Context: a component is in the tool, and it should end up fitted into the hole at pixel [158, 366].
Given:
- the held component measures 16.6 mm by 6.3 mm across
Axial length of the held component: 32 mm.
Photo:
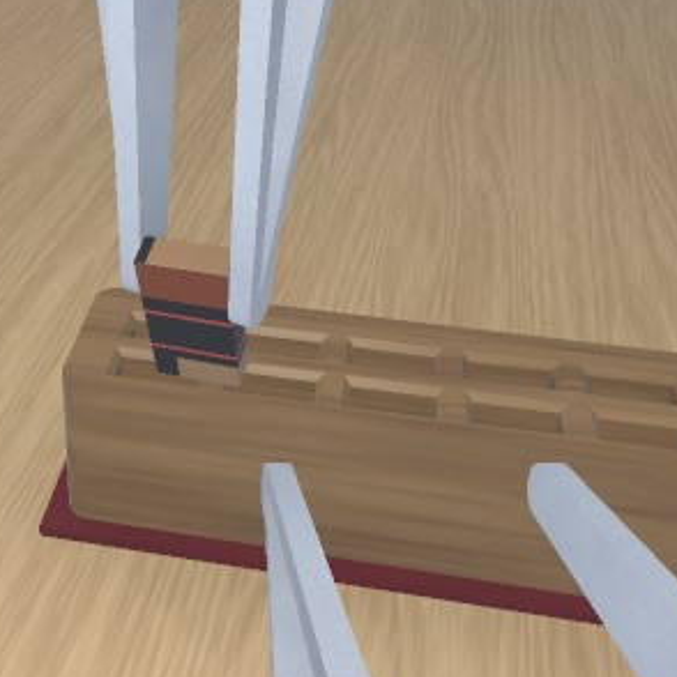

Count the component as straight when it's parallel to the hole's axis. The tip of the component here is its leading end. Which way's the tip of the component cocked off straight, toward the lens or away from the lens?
Away
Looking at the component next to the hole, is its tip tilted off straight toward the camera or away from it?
Its tip is tilted off away from the camera.
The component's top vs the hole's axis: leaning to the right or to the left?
left
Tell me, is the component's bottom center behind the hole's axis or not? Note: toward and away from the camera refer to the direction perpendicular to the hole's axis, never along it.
no
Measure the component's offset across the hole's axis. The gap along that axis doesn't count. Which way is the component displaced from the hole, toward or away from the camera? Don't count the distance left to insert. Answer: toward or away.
toward
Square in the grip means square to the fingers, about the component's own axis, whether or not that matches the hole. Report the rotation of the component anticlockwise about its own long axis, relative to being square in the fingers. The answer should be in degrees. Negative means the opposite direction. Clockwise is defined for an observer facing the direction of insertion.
10
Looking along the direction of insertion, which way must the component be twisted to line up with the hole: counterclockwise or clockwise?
counterclockwise
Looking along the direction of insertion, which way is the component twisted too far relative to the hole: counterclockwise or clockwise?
clockwise
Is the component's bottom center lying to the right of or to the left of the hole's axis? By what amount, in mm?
right, 9 mm
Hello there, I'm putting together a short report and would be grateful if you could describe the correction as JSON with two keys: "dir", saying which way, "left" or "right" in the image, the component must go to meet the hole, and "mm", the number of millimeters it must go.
{"dir": "left", "mm": 9}
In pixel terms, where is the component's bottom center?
[202, 367]
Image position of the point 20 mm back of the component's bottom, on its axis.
[192, 300]
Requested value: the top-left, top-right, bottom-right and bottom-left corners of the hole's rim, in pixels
[122, 351], [201, 361], [196, 382], [114, 371]
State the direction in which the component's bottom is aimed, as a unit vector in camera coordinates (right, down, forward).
[0.14, 0.60, 0.79]
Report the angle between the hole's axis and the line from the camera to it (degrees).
53°
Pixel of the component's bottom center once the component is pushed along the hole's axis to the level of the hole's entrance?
[200, 418]
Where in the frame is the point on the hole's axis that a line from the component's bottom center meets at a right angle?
[159, 316]
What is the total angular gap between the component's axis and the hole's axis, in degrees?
18°
